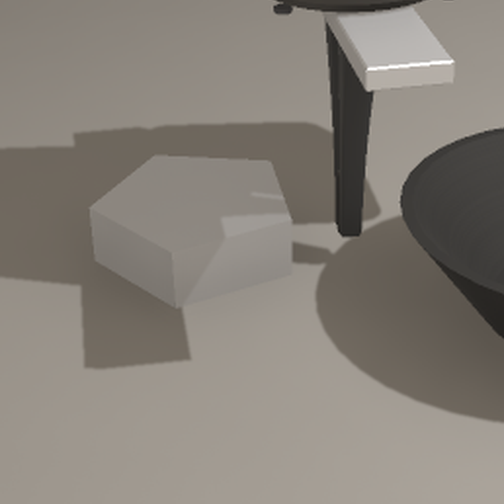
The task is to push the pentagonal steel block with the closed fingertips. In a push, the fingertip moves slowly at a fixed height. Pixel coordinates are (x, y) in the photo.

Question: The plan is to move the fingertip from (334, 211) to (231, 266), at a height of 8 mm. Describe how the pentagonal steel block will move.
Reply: It slides, and turns clockwise by about 35° (seen from above).
